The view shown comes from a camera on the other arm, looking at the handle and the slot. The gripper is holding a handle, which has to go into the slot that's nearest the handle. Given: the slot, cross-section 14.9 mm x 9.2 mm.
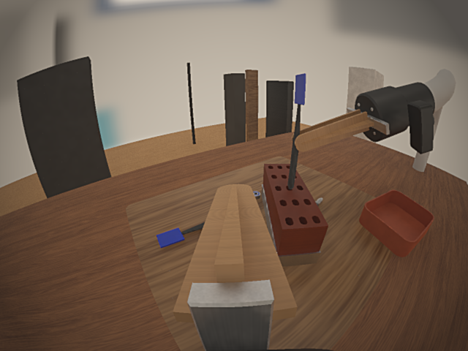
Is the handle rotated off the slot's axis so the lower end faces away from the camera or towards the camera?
towards
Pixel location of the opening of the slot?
(289, 188)
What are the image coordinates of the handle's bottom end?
(290, 188)
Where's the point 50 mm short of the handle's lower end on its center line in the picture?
(294, 156)
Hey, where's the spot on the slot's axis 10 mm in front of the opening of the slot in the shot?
(290, 182)
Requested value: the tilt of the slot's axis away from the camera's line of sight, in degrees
60°
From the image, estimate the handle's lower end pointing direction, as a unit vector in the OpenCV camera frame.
[-0.01, 0.91, 0.41]
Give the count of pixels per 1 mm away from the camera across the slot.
0.3
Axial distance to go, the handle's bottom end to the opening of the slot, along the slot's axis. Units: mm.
2.6 mm
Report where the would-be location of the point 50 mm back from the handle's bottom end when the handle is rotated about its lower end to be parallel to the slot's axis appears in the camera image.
(293, 156)
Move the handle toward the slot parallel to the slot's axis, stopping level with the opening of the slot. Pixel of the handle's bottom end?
(290, 189)
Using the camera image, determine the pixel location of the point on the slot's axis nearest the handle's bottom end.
(289, 186)
